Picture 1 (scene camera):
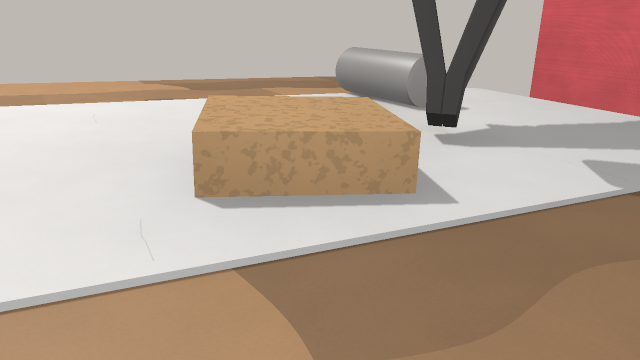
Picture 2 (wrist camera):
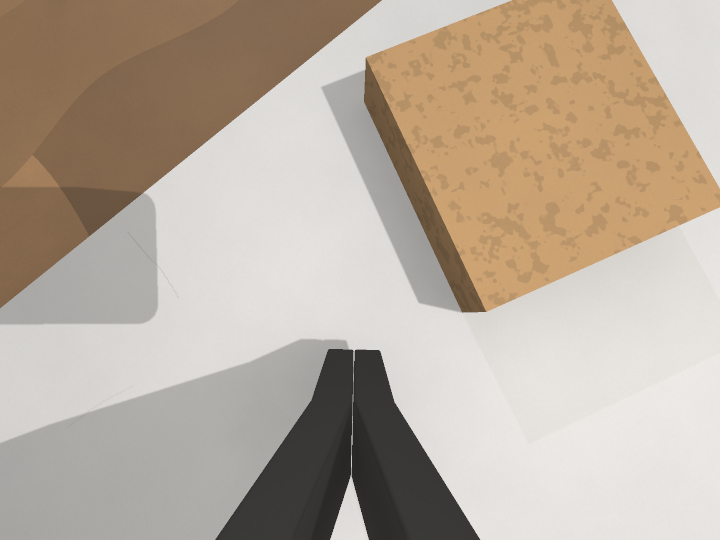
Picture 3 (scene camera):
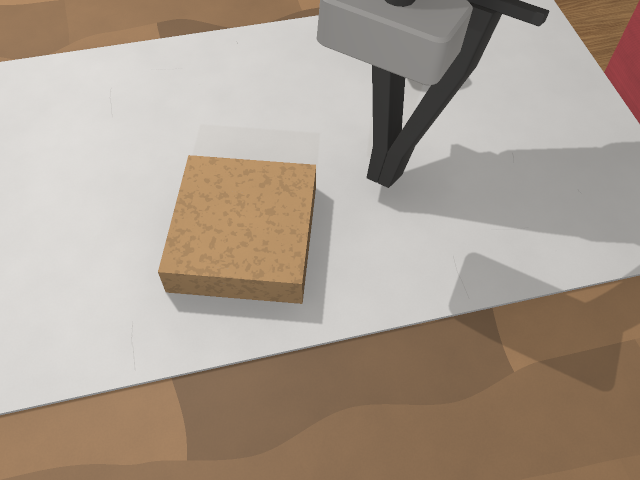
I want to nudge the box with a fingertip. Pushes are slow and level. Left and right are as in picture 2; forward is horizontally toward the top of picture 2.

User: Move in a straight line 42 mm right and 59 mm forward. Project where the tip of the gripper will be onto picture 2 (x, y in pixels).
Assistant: (489, 189)

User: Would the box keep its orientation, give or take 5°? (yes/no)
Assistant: yes
